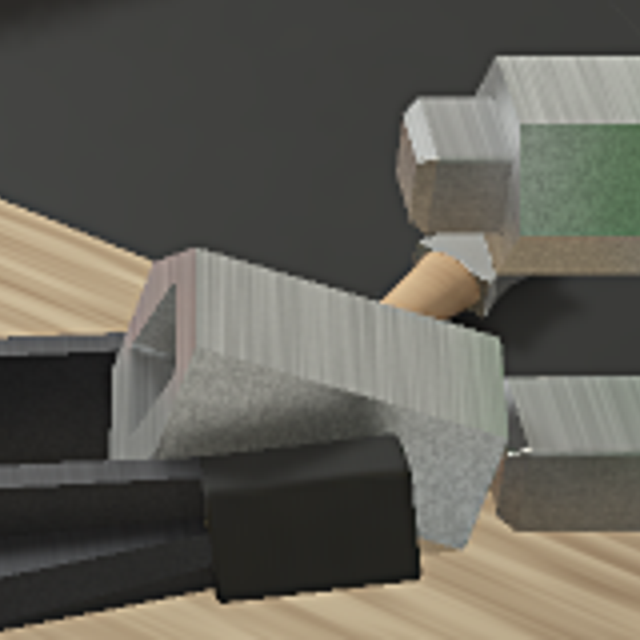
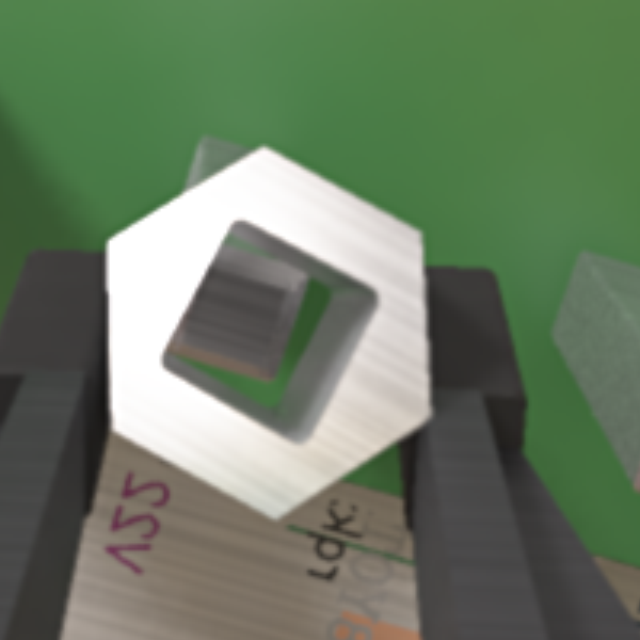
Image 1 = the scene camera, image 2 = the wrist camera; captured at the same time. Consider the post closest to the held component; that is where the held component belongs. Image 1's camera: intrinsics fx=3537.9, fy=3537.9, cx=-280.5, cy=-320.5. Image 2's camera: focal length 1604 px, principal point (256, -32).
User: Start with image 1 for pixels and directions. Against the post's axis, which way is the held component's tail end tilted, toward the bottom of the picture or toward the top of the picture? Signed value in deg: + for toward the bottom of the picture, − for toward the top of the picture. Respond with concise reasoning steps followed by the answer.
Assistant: Leading end at (457, 448)
30 mm back along its center line: (211, 376)
If it were straight, that would be at (192, 450)
The difference has a component of 73.4 px toward the top of the picture
At about 9.13 px/mm, that's 73.4 / 9.13 = 8.0 mm
Its tail end leans asin(8.0 / 30) = 15° that way, so its leading end points toward the bottom of the picture
So: -15
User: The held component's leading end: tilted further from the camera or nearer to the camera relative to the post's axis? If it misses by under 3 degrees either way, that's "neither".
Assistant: Further
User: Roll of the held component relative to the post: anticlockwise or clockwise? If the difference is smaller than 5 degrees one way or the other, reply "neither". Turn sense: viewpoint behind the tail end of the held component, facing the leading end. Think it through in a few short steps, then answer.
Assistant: Across its leading end, its midline runs from (451, 357) to (464, 544)
Matched to the post, that would run from (441, 371) to (475, 529)
So it's rolled about 11° clockwise
So: Clockwise
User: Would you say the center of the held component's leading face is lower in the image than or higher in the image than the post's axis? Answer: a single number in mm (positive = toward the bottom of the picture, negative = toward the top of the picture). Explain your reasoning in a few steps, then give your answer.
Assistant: Leading end at (457, 448), post at (493, 454)
Gap along the axis ≈ 4.4 mm
Pushed straight on, it lands at (496, 448)
Its miss has a component of 6.4 px toward the top of the picture
Scale that way ≈ 9.08 px/mm
Offset = 6.4 / 9.08 = 0.7 mm
So: -0.7
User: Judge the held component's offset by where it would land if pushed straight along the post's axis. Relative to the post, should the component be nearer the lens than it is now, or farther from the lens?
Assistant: Farther
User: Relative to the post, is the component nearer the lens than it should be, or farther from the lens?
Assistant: Nearer
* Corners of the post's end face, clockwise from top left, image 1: (489, 387), (509, 452), (497, 521), (478, 456)
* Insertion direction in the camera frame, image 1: [1.00, 0.00, 0.03]
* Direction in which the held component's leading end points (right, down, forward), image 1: [0.94, 0.30, 0.14]
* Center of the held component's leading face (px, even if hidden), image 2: (246, 318)
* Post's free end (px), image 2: (233, 316)
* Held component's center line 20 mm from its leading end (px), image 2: (257, 323)
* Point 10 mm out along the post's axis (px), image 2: (233, 352)
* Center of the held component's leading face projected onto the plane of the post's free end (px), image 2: (246, 303)
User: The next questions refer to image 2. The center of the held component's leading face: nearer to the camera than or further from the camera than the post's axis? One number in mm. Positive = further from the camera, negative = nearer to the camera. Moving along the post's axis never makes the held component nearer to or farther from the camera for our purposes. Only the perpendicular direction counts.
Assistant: -1.4
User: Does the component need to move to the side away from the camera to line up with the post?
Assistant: Yes
